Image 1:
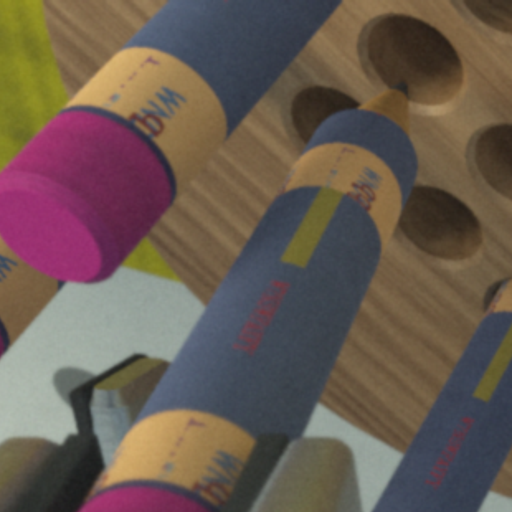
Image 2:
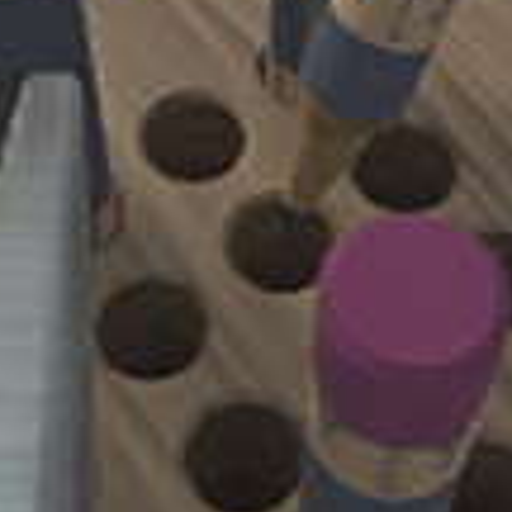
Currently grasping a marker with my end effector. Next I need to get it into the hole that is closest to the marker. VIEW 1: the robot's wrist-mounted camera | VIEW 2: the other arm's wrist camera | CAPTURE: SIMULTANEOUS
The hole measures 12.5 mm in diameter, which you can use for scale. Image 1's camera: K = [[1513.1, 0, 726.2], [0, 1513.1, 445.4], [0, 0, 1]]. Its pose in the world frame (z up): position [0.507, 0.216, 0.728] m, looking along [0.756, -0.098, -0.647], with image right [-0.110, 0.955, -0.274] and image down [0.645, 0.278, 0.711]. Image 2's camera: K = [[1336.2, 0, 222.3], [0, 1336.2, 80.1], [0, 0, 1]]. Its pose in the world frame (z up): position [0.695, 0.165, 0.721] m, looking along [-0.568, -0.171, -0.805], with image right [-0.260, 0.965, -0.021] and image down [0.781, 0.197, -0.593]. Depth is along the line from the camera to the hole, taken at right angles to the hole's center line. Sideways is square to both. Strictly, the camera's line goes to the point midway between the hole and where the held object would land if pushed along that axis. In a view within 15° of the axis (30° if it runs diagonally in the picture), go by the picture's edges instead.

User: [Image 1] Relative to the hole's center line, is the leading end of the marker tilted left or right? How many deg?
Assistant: 3° left

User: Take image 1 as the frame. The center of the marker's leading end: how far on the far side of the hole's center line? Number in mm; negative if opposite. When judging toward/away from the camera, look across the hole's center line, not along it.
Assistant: 0.7

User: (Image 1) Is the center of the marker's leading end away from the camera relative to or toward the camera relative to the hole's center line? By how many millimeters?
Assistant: 0.7 mm away

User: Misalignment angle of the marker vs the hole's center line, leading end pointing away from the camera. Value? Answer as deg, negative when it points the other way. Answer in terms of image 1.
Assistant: 21

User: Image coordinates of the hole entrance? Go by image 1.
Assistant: [412, 65]

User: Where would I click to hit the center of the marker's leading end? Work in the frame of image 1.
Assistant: [403, 86]

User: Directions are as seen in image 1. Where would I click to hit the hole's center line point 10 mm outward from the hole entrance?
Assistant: [377, 112]

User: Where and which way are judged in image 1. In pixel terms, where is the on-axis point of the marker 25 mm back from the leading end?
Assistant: [360, 166]

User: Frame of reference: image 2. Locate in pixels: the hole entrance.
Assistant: [282, 242]

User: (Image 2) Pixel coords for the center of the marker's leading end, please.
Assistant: [282, 235]

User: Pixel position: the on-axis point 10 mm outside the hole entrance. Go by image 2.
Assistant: [283, 196]

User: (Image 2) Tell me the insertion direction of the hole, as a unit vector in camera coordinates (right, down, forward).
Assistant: [0.02, 0.59, 0.81]

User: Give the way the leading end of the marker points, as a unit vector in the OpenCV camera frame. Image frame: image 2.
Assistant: [-0.28, 0.73, 0.63]

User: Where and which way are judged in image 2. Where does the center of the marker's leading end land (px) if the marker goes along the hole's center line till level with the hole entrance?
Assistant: [281, 248]

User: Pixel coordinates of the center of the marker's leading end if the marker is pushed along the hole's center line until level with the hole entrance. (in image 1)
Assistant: [413, 72]

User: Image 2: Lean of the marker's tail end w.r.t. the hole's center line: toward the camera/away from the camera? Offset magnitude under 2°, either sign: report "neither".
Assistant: Away

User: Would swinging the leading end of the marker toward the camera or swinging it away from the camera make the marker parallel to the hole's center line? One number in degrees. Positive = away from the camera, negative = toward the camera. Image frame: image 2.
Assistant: 14
